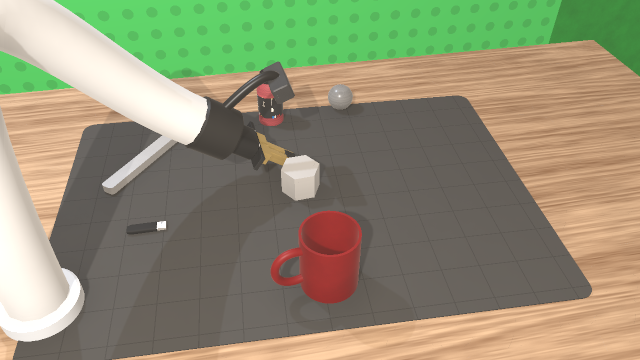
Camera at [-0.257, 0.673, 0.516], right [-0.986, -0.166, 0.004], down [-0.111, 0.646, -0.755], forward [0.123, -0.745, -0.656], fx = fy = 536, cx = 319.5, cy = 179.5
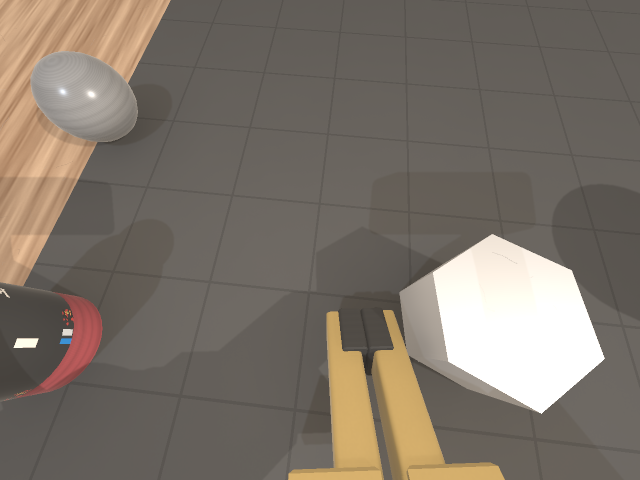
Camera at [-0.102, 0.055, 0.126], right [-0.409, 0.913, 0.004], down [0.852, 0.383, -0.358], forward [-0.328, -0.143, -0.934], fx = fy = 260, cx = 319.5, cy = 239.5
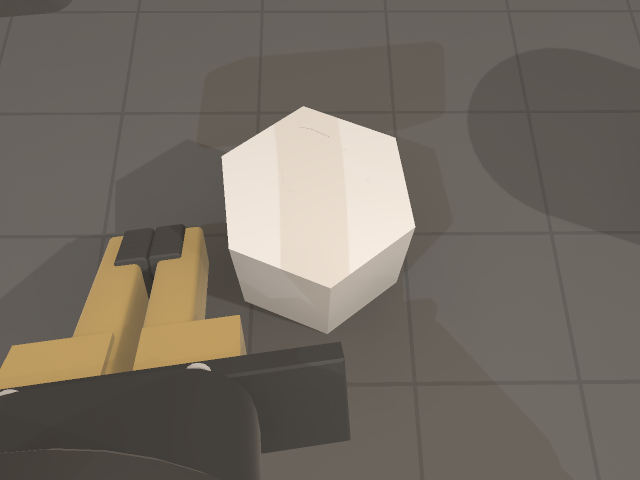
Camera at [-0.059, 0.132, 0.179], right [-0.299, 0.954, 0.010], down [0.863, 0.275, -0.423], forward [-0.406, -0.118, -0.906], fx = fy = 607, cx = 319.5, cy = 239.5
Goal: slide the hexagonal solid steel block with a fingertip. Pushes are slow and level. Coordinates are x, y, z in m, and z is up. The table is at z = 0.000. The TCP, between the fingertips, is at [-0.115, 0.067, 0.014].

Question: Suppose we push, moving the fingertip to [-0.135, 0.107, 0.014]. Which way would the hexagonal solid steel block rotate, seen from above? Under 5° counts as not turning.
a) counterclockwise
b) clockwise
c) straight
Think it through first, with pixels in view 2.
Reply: The push goes from [358, 321] to [464, 317].
In view 2, it goes mostly right.
The center of mass is at [478, 317]. Projected to the push's height, it's at [470, 319].
The push's line passes through the center of mass.
Pushing right, through the center of mass, slides it with almost no turn.
Answer: c
